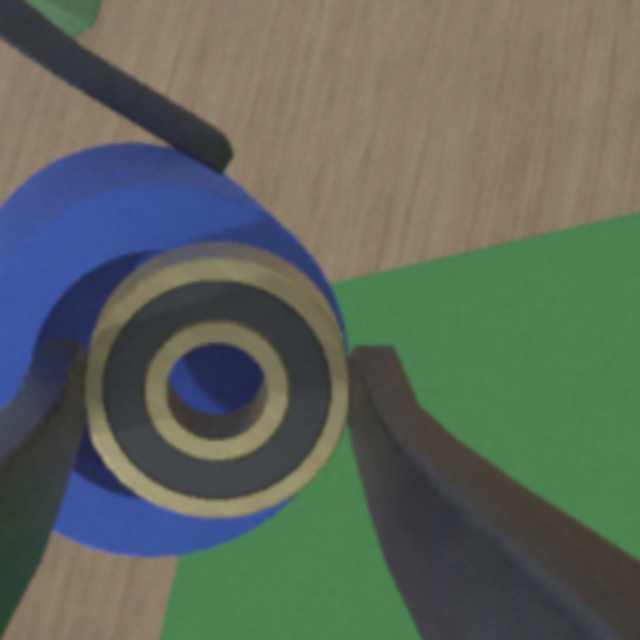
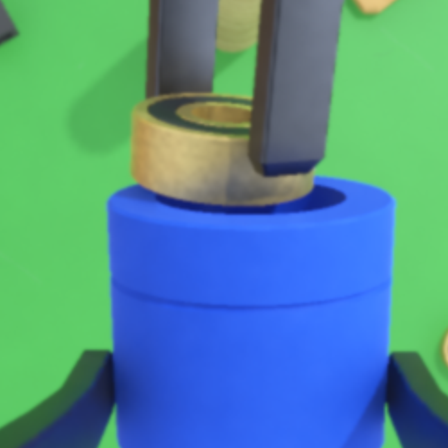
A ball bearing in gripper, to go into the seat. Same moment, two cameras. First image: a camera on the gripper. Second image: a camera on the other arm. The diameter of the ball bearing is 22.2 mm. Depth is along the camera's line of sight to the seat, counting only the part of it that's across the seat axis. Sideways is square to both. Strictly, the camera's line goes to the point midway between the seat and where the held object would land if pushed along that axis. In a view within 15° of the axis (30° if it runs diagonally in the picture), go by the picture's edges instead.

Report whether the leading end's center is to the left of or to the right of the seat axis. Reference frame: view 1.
right
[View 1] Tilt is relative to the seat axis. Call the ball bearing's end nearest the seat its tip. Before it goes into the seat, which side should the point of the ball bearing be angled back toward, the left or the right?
It should be angled back toward the left.
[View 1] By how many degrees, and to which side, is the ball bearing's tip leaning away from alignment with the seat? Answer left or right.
8 degrees, right
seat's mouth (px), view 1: (160,377)
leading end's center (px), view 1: (217,367)
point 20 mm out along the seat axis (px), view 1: (188,447)
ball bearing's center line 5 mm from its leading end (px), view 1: (216,383)
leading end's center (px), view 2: (221,176)
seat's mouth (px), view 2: (250,195)
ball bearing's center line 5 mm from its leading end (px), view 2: (224,135)
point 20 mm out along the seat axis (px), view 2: (251,19)
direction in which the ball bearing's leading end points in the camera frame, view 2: [-0.08, 0.90, 0.43]
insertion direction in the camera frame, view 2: [0.00, 0.95, 0.32]
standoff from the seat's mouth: 1.8 mm
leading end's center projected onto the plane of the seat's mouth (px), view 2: (222,190)
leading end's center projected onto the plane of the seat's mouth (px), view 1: (214,362)
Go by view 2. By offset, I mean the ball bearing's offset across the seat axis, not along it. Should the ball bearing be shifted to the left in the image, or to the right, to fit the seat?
It should be shifted to the right.
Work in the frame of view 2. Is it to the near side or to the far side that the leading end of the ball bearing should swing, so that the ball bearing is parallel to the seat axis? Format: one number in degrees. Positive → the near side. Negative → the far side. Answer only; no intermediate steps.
7
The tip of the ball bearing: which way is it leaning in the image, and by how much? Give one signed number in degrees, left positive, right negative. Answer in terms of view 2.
5°
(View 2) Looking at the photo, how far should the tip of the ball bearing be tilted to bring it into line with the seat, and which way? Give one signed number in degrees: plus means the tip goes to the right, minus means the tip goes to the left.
5°
